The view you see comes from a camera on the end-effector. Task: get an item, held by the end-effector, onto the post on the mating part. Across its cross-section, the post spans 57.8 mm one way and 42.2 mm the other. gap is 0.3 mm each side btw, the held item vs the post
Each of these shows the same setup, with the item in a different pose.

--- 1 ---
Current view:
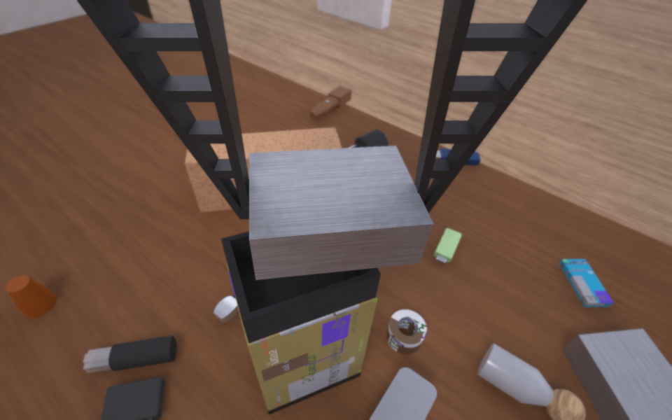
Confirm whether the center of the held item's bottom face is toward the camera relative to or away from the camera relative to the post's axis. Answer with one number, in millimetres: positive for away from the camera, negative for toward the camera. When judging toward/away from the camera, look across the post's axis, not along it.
4.3
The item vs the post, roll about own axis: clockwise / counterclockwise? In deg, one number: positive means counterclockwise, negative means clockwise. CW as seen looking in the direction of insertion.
-13
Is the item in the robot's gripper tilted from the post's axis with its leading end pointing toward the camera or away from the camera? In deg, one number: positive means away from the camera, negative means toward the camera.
-1
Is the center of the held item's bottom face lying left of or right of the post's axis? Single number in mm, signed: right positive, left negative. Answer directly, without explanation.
13.6
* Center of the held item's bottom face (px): (330, 226)
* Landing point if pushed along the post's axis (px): (329, 247)
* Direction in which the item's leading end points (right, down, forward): [-0.05, 0.71, 0.71]
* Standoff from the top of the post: 13.9 mm

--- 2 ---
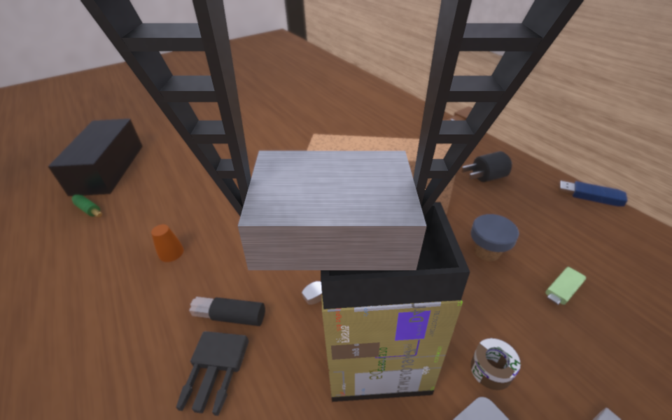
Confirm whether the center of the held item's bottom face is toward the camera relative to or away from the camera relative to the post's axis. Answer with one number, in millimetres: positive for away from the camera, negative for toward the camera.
-3.4
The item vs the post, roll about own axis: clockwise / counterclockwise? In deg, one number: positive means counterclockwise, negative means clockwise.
-3
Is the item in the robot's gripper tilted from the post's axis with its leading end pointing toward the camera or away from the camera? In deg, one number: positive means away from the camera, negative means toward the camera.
0
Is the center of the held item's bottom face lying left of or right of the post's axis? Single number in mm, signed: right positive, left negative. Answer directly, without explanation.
-22.9
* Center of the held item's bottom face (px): (332, 227)
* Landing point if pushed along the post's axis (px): (333, 242)
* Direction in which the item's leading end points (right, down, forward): [0.00, 0.75, 0.66]
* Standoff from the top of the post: 9.1 mm

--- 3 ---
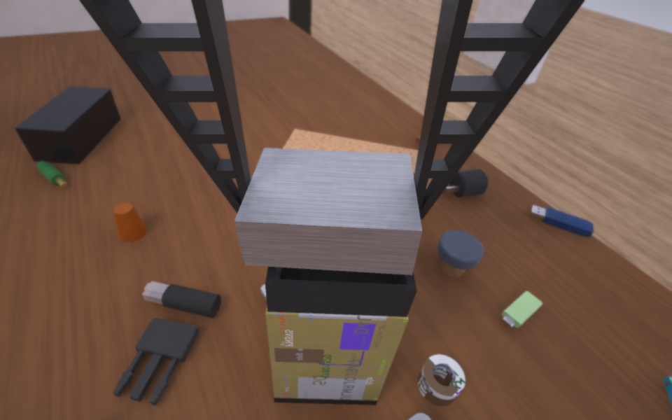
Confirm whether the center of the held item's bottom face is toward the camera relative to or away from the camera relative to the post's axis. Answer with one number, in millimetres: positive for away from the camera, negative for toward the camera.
1.9
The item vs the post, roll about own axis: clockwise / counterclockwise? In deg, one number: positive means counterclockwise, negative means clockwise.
-4
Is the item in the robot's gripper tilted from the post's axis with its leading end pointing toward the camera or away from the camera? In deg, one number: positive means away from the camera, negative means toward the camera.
-1
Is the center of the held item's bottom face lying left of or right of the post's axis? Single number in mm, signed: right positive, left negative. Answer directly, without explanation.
-4.4
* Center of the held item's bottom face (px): (332, 227)
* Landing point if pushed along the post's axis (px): (330, 241)
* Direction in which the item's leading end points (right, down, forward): [0.00, 0.75, 0.66]
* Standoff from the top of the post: 8.5 mm

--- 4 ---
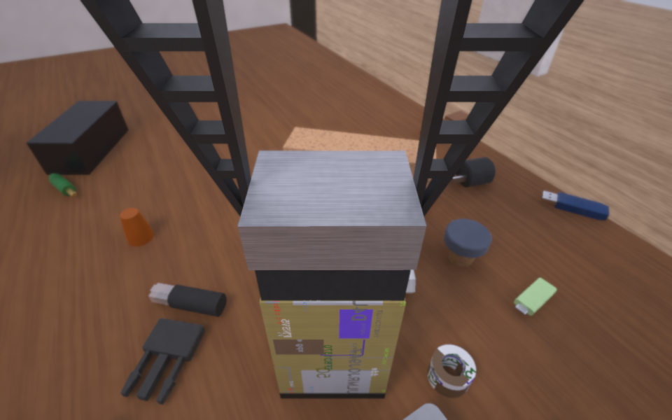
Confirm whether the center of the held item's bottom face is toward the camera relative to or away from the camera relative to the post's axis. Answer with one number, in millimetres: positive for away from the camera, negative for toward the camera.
0.0
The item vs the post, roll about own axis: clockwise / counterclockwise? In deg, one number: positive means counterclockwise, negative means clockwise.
0
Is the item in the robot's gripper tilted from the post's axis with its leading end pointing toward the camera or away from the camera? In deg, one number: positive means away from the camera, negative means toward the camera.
0
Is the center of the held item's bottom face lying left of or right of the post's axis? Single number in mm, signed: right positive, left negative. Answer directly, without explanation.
-0.2
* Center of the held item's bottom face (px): (332, 227)
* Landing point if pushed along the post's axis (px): (332, 230)
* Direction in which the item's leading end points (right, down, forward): [0.00, 0.75, 0.66]
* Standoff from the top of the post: 2.1 mm

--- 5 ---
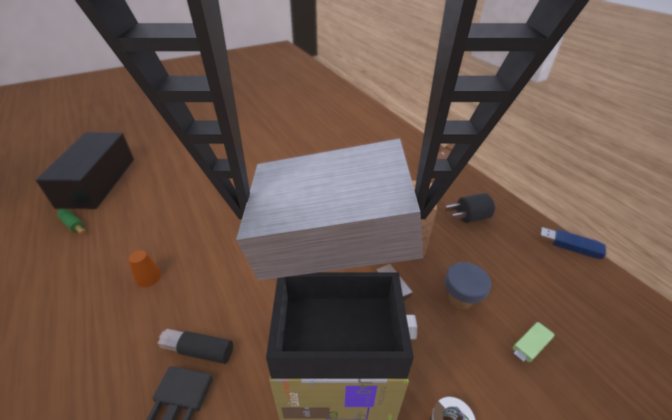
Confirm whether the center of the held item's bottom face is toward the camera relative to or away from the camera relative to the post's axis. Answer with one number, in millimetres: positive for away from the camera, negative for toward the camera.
17.5
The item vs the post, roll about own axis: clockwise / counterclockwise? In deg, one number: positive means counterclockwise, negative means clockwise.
0
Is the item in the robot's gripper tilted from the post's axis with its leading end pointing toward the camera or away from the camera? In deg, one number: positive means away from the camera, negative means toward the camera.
0
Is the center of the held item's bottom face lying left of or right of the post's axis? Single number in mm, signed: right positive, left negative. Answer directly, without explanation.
-1.2
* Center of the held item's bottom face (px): (337, 227)
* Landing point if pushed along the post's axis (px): (337, 278)
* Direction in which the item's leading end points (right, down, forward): [0.20, 0.74, 0.64]
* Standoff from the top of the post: 33.4 mm

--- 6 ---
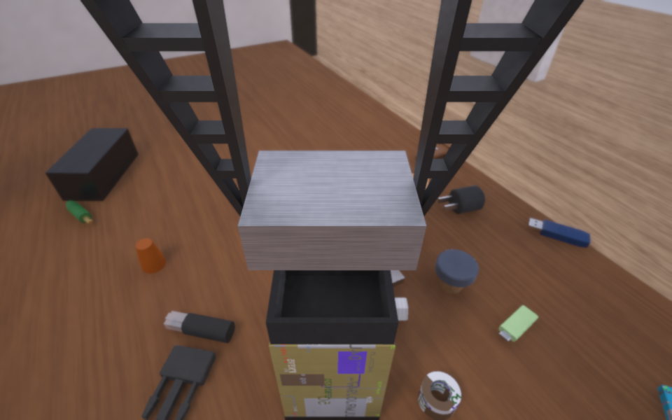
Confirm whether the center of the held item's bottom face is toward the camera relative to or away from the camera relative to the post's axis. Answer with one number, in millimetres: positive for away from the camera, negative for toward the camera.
0.0
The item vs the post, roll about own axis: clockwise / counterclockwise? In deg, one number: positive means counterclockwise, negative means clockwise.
0
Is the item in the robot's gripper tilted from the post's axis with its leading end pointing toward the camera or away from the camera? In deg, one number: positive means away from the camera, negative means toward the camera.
0
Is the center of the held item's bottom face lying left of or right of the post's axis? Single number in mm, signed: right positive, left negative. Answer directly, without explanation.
0.0
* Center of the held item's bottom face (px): (332, 227)
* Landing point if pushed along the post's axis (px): (332, 283)
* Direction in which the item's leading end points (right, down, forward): [0.00, 0.75, 0.66]
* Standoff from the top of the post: 37.1 mm
